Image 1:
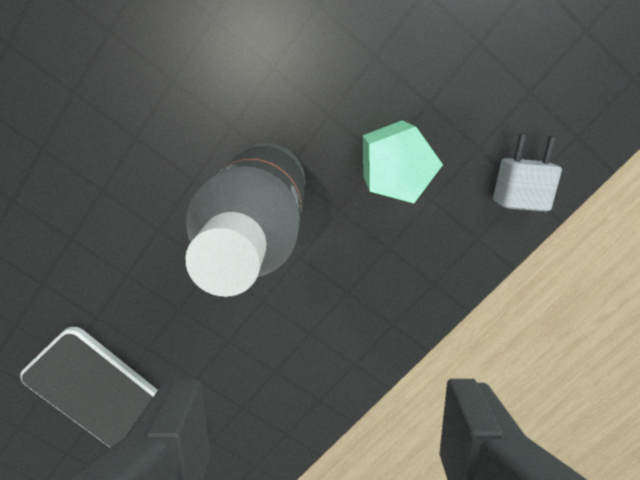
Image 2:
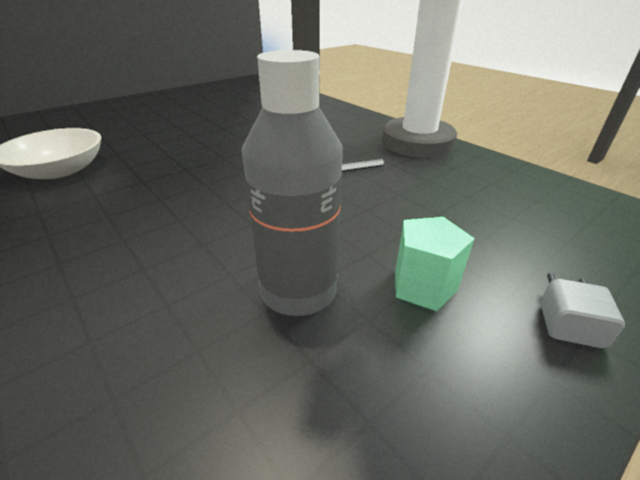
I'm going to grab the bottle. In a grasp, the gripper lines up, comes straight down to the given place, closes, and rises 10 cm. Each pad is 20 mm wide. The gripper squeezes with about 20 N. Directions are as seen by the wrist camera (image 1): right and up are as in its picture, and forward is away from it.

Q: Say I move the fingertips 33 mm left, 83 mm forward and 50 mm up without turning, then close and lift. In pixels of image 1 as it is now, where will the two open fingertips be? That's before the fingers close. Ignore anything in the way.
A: (180, 223) and (311, 222)

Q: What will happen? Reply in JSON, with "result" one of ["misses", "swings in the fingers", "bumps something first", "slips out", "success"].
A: {"result": "success"}

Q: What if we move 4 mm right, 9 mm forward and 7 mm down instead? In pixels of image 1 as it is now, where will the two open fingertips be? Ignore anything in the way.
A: (232, 432) and (449, 431)

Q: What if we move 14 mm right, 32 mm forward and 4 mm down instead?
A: (277, 390) and (458, 389)
